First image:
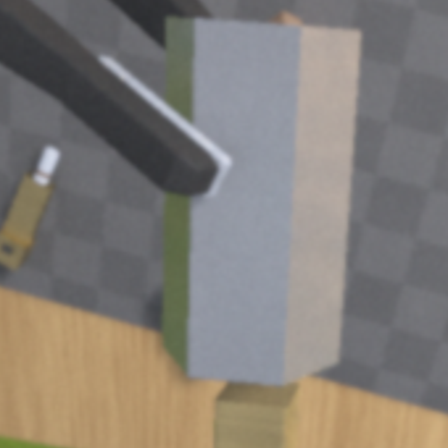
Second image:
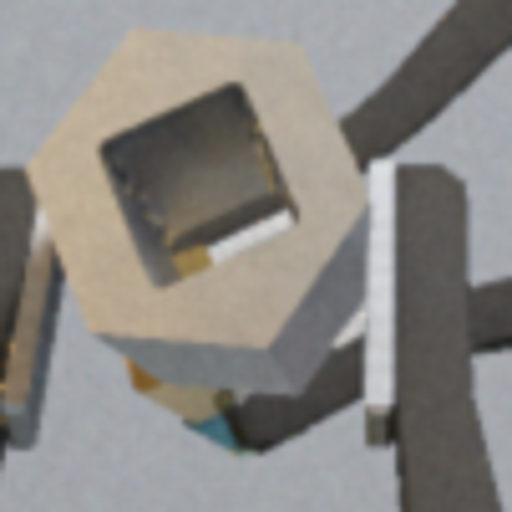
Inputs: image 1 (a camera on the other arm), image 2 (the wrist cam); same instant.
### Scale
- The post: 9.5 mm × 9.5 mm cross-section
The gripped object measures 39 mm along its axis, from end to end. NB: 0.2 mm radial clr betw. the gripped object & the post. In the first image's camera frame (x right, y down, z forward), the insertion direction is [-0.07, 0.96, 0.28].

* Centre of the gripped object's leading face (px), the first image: (249, 356)
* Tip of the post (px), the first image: (258, 391)
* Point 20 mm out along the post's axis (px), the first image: (265, 241)
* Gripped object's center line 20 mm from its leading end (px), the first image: (256, 192)
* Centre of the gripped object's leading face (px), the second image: (246, 270)
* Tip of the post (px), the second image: (171, 318)
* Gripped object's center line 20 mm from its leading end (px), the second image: (224, 231)
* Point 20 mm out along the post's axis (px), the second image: (140, 287)
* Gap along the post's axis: 7 mm
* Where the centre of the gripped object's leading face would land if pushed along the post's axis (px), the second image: (252, 282)
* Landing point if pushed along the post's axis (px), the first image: (247, 412)

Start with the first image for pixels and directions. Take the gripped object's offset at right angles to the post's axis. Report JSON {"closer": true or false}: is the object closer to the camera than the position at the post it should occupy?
{"closer": true}

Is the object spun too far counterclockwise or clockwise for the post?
Counterclockwise

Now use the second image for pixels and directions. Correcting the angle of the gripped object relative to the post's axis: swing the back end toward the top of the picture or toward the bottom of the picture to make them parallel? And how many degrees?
0 degrees

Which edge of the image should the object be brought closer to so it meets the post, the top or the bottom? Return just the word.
bottom

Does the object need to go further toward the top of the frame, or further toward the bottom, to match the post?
Further toward the bottom
